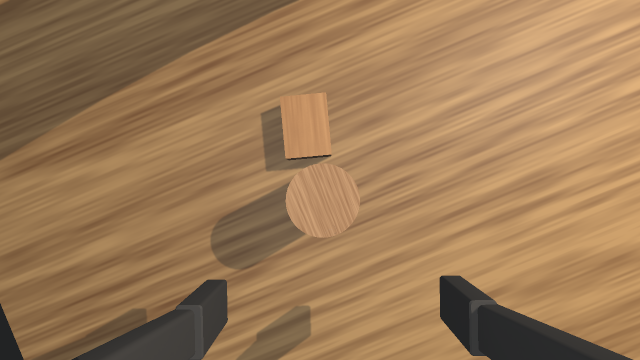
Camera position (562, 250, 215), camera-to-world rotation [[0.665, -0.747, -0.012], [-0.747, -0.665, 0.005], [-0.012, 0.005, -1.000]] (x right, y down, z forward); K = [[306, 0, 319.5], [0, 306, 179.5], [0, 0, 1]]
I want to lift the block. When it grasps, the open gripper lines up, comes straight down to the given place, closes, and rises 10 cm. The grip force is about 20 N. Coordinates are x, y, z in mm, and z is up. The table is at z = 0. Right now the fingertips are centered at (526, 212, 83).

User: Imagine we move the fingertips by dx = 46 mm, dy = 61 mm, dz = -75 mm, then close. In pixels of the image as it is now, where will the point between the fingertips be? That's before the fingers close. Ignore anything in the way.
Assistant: (308, 144)

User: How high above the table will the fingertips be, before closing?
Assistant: 7 mm

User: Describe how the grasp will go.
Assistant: It's held firmly, and lifts cleanly.

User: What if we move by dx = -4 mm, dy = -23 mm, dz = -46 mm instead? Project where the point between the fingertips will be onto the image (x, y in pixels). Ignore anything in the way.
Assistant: (355, 299)

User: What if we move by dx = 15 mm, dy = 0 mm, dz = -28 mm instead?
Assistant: (350, 257)

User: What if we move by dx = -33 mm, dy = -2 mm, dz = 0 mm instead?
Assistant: (285, 358)

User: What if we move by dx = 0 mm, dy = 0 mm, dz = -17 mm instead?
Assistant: (332, 285)
